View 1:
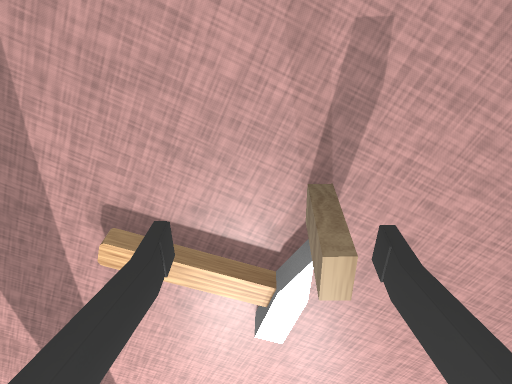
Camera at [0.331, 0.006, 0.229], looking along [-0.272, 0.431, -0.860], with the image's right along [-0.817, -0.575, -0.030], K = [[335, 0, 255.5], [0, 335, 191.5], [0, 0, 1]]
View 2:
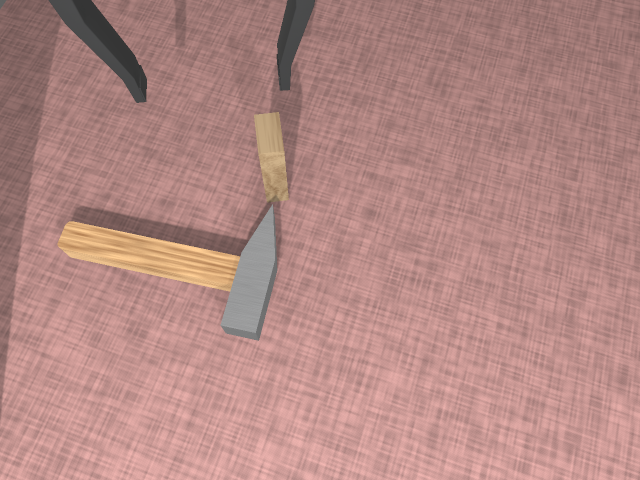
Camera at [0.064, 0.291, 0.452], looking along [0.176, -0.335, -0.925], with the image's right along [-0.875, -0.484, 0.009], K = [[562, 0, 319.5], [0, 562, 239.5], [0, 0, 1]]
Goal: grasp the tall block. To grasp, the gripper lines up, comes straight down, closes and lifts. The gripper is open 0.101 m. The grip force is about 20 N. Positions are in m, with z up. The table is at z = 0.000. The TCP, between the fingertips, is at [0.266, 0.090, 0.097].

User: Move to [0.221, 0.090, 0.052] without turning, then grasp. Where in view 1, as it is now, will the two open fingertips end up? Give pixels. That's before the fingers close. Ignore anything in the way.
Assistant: [249, 228] and [405, 231]

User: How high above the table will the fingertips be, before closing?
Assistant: 0.052 m

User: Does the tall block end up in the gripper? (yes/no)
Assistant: yes

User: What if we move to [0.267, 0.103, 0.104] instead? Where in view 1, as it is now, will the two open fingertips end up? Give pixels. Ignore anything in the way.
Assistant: [156, 262] and [358, 267]

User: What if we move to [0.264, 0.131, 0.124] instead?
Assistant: [123, 328] and [331, 333]

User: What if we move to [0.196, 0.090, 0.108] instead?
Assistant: [283, 313] and [476, 318]

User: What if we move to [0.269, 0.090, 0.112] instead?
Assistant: [159, 256] and [379, 260]
